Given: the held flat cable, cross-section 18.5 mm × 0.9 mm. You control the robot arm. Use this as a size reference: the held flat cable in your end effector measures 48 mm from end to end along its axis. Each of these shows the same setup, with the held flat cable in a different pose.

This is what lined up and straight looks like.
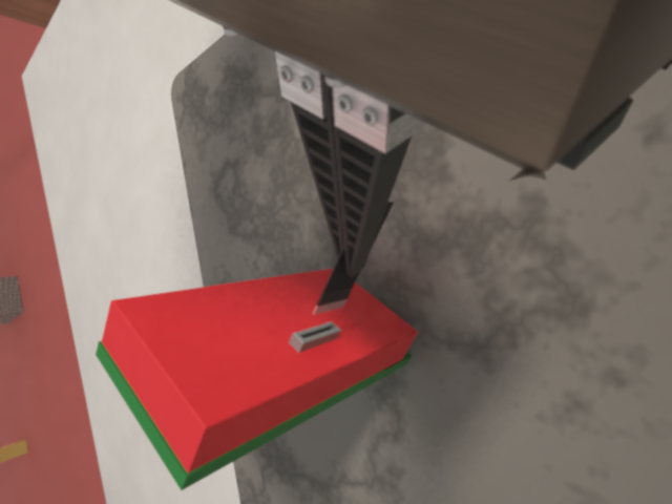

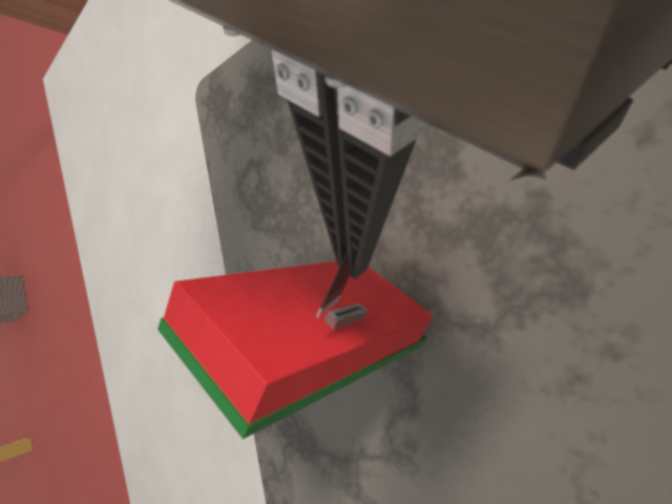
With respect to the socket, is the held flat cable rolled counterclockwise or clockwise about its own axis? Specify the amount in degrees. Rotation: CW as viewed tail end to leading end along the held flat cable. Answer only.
Counterclockwise, 16°
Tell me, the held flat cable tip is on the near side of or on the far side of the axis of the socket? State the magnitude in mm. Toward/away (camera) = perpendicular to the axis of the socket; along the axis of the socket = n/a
Near side, 24.8 mm
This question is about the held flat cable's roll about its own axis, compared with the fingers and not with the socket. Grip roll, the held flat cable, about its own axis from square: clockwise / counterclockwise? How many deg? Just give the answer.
Counterclockwise, 16°
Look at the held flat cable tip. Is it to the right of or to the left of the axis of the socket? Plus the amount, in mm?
Left, 8.7 mm
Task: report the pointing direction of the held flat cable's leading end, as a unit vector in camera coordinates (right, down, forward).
[-0.39, 0.85, 0.37]

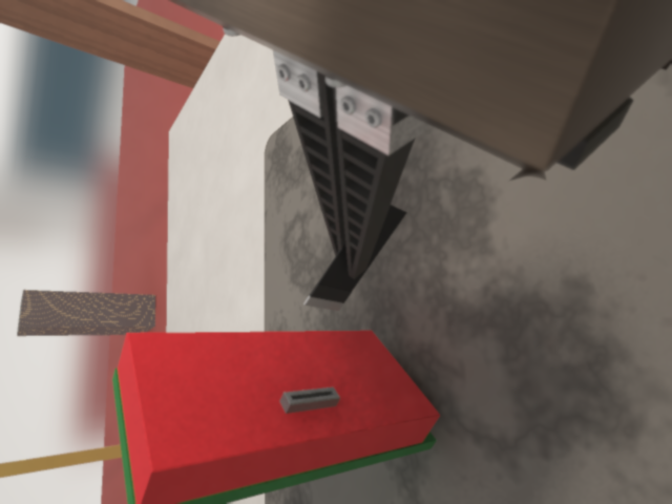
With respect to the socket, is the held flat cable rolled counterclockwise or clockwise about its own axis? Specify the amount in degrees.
Counterclockwise, 3°
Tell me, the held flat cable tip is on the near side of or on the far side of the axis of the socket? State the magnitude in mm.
Far side, 10.0 mm
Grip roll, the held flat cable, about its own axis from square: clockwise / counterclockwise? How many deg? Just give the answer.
Clockwise, 15°
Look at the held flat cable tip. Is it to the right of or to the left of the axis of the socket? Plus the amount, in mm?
Left, 11.9 mm
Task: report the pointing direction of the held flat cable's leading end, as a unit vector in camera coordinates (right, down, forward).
[-0.53, 0.80, 0.29]

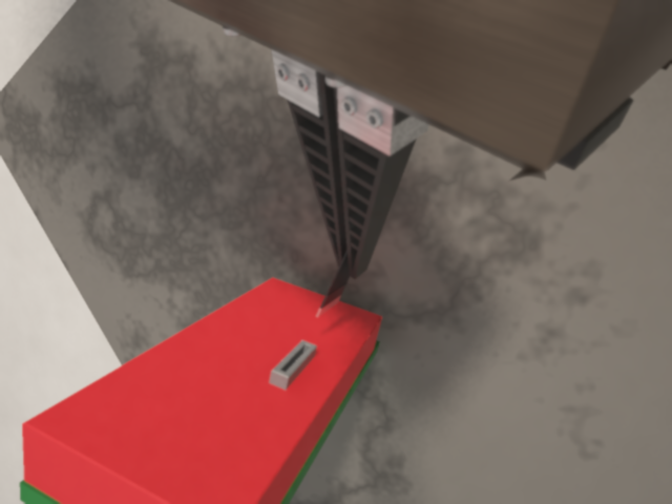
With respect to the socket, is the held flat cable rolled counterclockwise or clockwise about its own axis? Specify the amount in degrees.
Clockwise, 4°
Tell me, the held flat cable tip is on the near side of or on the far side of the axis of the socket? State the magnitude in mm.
Far side, 24.3 mm
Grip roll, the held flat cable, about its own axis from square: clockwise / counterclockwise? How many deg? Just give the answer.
Counterclockwise, 15°
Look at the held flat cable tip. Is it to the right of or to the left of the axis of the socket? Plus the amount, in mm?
Right, 7.6 mm
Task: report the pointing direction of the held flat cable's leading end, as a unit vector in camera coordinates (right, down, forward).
[-0.39, 0.85, 0.37]

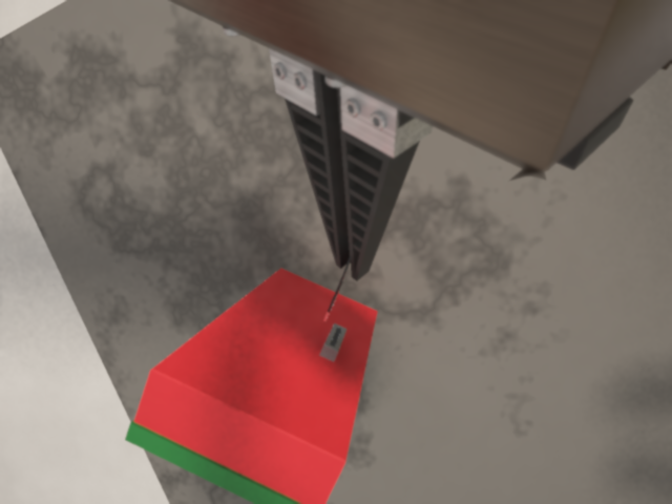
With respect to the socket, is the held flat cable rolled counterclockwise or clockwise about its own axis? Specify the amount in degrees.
Counterclockwise, 1°
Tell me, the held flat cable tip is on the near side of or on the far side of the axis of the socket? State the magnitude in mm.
Near side, 6.7 mm
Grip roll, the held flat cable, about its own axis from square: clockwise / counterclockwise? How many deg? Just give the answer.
Counterclockwise, 30°
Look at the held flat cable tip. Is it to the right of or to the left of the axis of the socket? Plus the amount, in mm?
Left, 6.6 mm
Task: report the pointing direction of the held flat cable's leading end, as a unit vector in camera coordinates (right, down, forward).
[-0.34, 0.87, 0.34]
